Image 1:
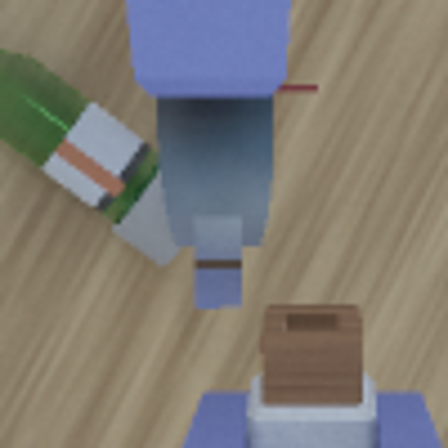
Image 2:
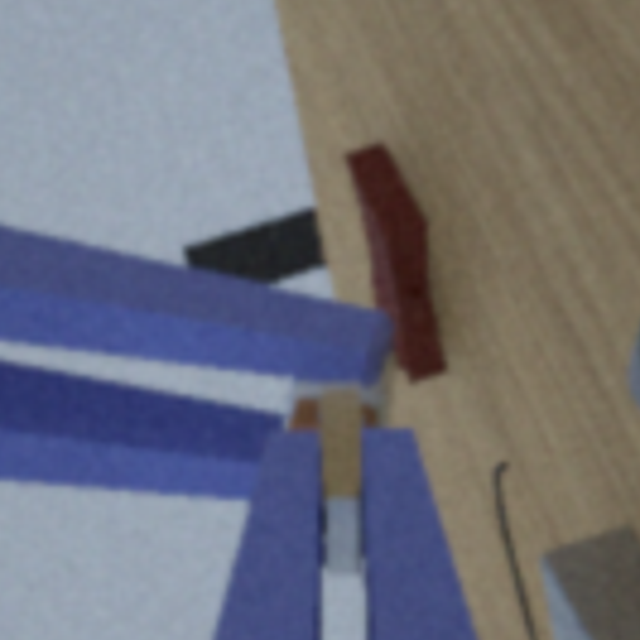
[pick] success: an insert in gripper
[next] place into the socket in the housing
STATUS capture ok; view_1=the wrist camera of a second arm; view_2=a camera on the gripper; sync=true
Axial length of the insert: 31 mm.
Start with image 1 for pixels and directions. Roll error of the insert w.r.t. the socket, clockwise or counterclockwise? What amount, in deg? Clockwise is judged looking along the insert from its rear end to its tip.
Unclear from this view: somewhere between 4° clockwise and 26° counterclockwise. A closer look or another angle would help.

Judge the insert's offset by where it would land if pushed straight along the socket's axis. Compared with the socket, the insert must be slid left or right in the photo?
Right

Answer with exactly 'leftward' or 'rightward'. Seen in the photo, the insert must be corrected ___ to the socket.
rightward

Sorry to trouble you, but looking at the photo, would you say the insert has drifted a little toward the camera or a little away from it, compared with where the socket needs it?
away

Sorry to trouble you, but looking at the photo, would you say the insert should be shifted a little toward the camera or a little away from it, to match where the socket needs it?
toward

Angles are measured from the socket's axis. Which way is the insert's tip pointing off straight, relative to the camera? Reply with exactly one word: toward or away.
toward

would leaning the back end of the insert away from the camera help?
no

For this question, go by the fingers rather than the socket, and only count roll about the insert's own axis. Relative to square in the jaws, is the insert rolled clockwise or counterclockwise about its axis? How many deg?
Hard to tell from this view: somewhere between 4° clockwise and 26° counterclockwise. A closer look or another angle would help.

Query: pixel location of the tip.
(219, 304)

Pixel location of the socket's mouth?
(312, 320)

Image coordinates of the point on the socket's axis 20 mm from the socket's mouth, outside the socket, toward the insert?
(312, 126)

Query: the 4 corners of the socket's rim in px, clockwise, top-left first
(286, 312), (338, 312), (339, 329), (285, 329)

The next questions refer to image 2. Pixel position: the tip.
(340, 399)

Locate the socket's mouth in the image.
(325, 463)

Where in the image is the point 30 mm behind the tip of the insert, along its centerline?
(342, 531)

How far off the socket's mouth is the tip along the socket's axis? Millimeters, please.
1 mm

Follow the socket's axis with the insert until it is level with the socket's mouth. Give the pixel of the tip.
(342, 395)

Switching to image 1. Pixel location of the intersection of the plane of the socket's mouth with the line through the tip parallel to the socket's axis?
(219, 316)
